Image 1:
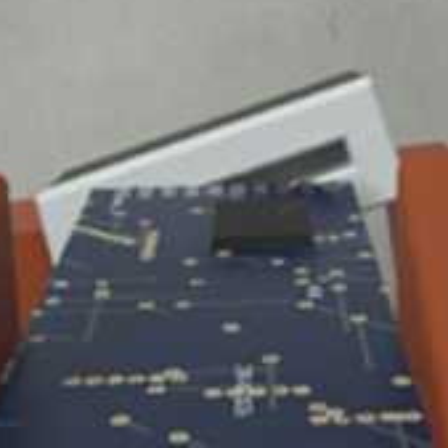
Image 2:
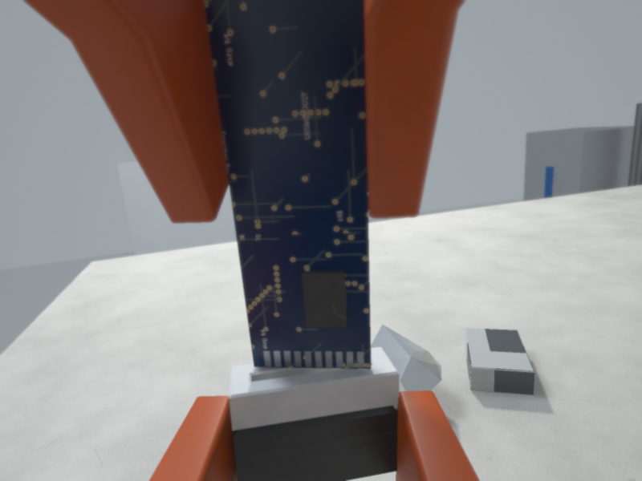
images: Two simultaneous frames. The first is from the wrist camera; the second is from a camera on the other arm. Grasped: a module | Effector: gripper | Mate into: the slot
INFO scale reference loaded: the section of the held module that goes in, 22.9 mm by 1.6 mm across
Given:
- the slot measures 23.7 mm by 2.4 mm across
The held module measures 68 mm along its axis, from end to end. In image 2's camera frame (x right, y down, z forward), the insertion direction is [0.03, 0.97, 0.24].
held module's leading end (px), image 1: [222, 193]
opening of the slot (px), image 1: [223, 197]
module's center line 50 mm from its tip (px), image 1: [202, 428]
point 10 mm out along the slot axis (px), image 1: [222, 213]
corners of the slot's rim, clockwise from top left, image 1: [90, 229], [345, 138], [354, 165], [98, 257]
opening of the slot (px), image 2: [312, 368]
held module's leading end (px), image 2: [312, 366]
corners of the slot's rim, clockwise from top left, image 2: [250, 373], [369, 357], [372, 363], [251, 380]
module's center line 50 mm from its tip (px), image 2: [291, 96]
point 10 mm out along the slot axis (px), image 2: [310, 321]
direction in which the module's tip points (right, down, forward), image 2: [0.05, 0.94, 0.34]
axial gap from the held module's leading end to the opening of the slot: 0.3 mm
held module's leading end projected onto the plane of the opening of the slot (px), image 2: [312, 367]
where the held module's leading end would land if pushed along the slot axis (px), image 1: [222, 193]
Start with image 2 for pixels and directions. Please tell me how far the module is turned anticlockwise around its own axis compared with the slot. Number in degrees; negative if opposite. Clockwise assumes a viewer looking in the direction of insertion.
-17
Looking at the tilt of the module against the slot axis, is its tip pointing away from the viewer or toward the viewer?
away
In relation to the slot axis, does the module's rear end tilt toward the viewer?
yes
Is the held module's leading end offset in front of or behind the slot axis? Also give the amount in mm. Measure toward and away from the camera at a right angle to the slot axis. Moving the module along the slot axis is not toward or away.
behind, 0.4 mm
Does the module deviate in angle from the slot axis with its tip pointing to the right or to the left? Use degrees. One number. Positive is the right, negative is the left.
2
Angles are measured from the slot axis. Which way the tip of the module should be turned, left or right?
It should be turned to the left.
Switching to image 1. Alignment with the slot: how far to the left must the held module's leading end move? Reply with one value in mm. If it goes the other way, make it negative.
-0.1
